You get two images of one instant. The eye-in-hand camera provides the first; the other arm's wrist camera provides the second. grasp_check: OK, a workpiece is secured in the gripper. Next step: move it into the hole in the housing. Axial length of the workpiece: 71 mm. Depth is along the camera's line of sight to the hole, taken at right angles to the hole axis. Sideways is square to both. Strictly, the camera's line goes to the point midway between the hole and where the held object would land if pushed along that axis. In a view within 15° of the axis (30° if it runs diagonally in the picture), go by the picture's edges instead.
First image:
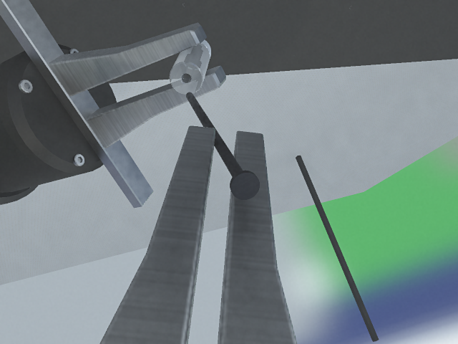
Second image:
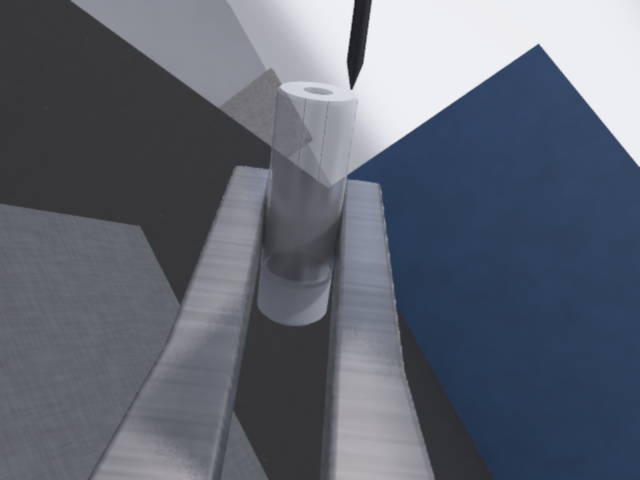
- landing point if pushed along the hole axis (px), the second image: (350, 97)
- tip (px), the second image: (351, 89)
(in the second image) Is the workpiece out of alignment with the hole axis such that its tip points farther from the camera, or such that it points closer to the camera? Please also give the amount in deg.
closer, 16.2 degrees
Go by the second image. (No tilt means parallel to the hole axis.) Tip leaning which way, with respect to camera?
Toward the camera.
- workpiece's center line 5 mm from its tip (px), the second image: (356, 48)
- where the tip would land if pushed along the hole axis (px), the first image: (188, 92)
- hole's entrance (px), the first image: (186, 78)
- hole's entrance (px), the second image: (318, 91)
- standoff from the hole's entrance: 1.0 mm
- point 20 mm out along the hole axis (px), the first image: (176, 102)
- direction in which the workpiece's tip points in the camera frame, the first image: [-0.21, -0.37, 0.90]
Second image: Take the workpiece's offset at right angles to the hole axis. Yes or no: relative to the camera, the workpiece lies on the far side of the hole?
No
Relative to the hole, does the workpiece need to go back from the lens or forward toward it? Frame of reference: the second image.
Back from the lens, 1.3 mm.
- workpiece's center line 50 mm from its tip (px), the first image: (220, 145)
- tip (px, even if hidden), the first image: (188, 93)
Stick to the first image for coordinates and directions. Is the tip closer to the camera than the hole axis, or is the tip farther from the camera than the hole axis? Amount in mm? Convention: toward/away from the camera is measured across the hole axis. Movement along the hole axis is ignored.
farther, 3.8 mm
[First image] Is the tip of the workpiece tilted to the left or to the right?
The tip is tilted to the left.
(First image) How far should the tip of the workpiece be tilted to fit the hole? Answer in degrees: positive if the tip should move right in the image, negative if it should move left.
+10.9°
